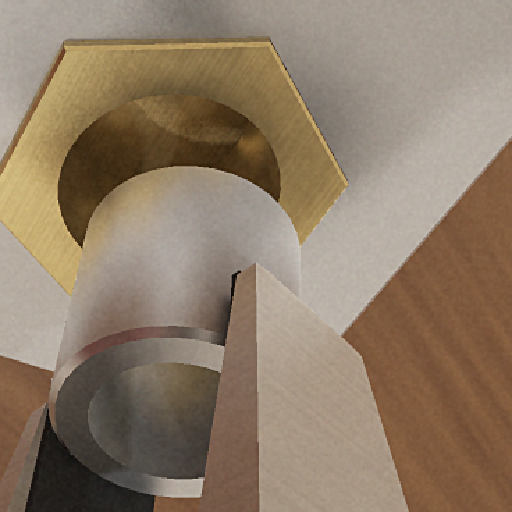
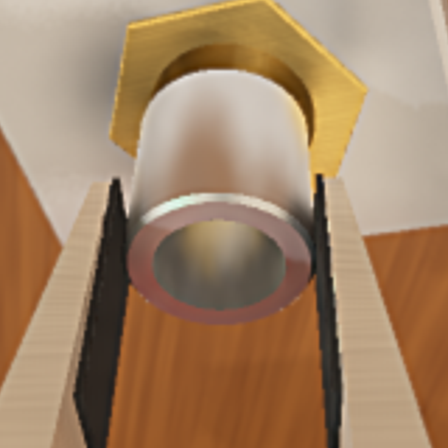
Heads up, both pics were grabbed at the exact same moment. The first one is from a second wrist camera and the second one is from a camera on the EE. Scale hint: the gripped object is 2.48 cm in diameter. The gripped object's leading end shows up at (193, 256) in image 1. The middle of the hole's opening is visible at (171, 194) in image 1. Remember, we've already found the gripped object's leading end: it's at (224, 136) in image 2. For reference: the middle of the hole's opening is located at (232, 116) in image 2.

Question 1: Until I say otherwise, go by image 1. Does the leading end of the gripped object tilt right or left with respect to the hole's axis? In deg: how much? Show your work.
Leading end at (193, 256)
20 mm back along its center line: (180, 382)
If it were straight, that would be at (214, 379)
The difference has a component of 34.0 px left
At about 9.99 px/mm, that's 34.0 / 9.99 = 3.4 mm
Its back end leans asin(3.4 / 20) = 10° that way, so its leading end points right
Final answer: right, 10 degrees
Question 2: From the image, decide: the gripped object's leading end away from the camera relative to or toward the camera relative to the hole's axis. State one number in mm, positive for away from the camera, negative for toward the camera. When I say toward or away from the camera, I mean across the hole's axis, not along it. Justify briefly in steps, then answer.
Image 1: leading end at (193, 256), hole at (171, 194)
Image 2: leading end at (224, 136), hole at (232, 116)
Let g be the gap along the axis, d the offset away from image 1's camera, and s the offset to the right in image 1
s ≈ 1.3 mm
In image 1 it looks 7.3 mm out along the axis: 0.57 g + 0.82 d - 0.01 s = 7.3
In image 2 it looks 3.1 mm out along the axis: 0.57 g - 0.77 d - 0.3 s = 3.1
Solving: g = 9.4 mm, d = 2.4 mm
Final answer: 2.4
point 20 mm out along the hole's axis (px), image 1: (188, 302)
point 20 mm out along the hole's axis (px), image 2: (210, 194)
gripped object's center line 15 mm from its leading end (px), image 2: (221, 208)
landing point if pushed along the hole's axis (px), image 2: (234, 102)
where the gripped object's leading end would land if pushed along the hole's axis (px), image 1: (184, 209)
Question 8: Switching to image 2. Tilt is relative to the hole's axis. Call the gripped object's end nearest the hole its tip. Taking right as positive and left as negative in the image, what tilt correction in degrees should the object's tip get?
9°
